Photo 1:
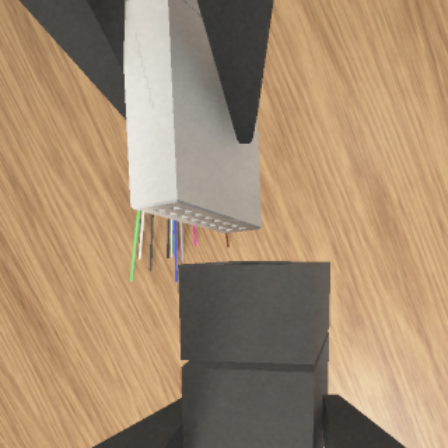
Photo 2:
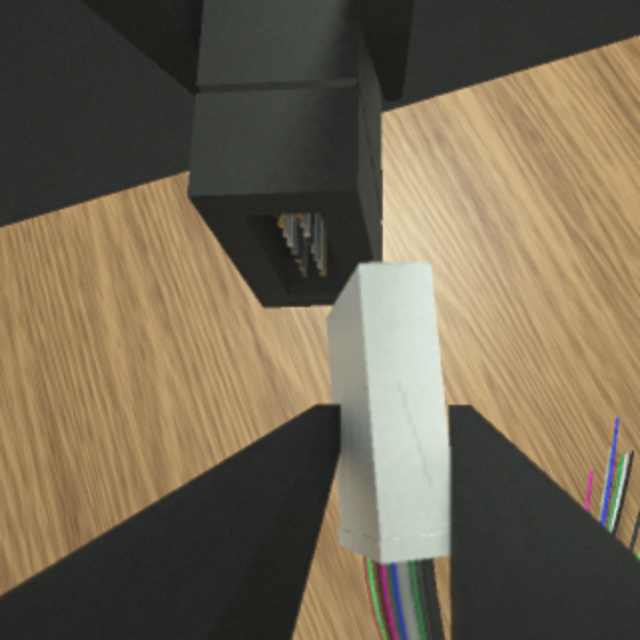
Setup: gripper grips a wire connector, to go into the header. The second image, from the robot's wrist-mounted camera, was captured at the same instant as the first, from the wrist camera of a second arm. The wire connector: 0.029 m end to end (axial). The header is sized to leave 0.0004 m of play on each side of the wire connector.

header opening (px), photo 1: (268, 262)
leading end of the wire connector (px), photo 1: (204, 220)
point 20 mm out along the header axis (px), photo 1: (269, 130)
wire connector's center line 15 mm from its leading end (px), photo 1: (199, 119)
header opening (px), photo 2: (302, 259)
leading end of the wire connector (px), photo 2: (372, 291)
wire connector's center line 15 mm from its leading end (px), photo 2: (382, 421)
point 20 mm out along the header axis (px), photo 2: (297, 417)
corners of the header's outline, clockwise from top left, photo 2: (244, 216), (319, 213), (347, 293), (288, 295)
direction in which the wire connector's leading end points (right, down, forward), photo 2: [-0.09, -0.98, 0.19]
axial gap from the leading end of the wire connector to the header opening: 6 mm
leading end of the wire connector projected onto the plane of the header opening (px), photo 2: (371, 242)
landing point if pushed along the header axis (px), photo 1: (205, 262)

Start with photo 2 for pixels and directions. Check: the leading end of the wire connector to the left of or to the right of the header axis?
right

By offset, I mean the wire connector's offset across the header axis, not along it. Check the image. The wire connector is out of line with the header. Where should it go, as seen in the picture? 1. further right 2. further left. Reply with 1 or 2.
2

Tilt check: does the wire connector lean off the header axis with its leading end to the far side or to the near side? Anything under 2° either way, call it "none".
near side

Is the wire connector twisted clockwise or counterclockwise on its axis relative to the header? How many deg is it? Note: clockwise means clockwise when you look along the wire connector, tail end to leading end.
17° clockwise

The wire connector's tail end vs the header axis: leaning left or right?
right

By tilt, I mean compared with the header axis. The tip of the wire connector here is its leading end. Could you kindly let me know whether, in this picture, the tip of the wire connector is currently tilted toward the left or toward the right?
The tip is tilted toward the left.

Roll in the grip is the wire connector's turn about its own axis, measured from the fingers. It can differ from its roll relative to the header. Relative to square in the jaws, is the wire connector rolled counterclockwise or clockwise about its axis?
clockwise

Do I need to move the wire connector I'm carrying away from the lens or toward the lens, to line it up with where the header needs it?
I need to move it away from the lens.
